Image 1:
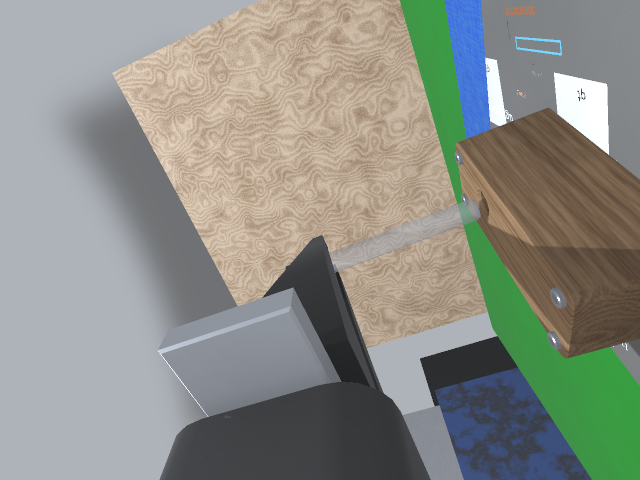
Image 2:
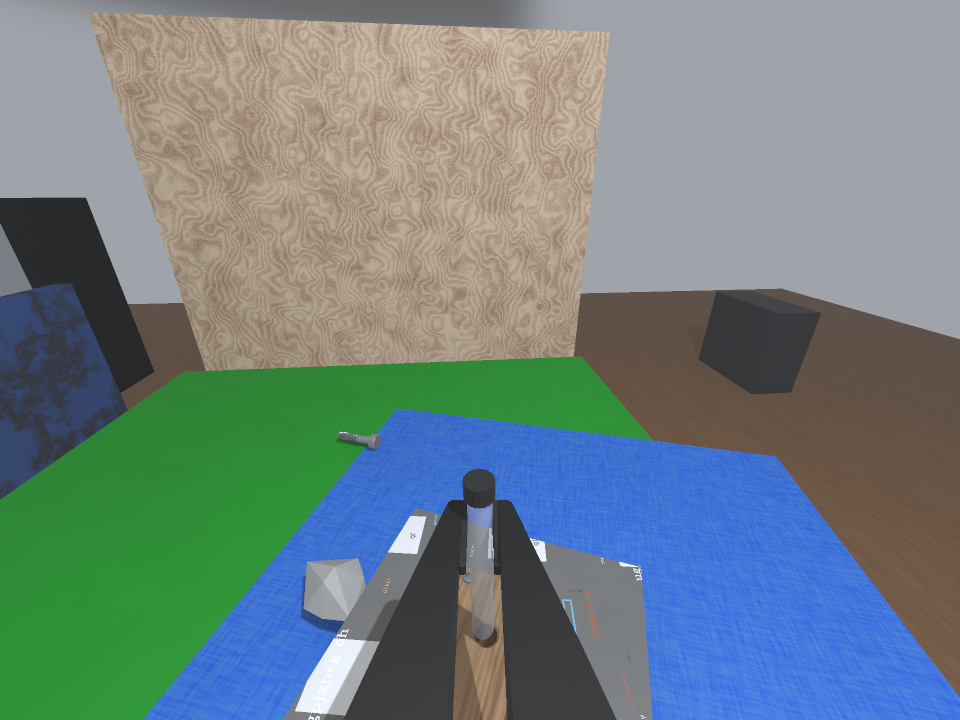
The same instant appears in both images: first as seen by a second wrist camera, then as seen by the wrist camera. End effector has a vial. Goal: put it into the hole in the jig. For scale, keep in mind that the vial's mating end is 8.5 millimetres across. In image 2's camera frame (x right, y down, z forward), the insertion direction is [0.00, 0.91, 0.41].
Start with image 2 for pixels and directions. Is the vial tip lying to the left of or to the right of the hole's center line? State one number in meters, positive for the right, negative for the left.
-0.0014
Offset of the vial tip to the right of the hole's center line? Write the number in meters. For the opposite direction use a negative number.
-0.0014
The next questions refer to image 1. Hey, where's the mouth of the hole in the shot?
(483, 202)
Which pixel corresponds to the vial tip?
(476, 208)
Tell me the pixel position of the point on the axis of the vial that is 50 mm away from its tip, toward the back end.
(355, 253)
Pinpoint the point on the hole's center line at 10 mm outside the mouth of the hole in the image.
(457, 211)
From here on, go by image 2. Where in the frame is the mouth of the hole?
(486, 633)
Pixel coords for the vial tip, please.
(482, 629)
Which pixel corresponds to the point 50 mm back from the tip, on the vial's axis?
(480, 543)
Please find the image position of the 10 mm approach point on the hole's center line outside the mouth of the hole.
(486, 618)
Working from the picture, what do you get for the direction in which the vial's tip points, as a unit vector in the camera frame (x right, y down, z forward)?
[0.02, 0.91, 0.42]
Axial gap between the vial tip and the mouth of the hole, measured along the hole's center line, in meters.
0.0029 m
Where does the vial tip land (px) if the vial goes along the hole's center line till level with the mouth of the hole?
(482, 633)
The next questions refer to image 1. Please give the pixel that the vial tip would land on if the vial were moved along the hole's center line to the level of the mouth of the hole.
(484, 206)
